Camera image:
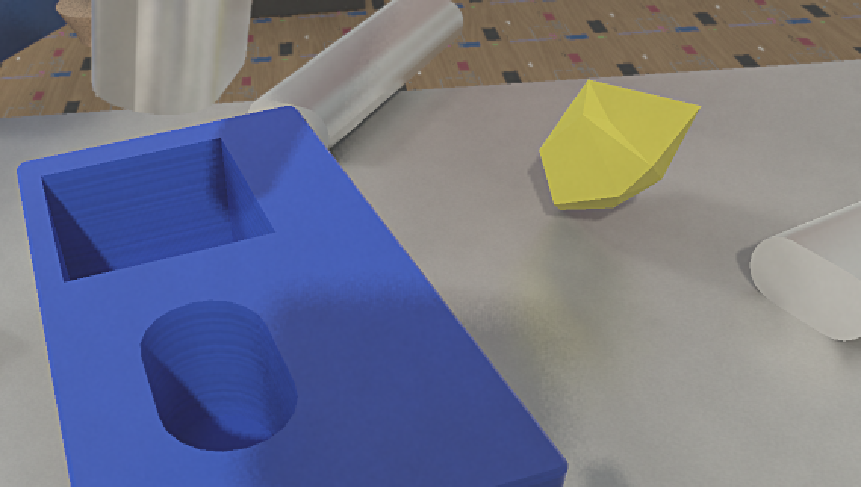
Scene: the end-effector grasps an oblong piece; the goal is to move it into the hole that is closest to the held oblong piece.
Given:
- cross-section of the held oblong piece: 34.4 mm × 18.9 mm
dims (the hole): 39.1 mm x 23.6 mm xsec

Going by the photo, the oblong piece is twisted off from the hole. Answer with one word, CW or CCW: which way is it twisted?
CW

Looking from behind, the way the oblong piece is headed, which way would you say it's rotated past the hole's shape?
Clockwise.

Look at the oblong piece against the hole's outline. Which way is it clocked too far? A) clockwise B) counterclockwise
A

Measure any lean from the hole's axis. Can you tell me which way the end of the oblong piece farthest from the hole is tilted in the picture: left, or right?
Right

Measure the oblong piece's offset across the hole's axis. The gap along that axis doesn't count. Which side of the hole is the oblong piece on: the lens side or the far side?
the far side
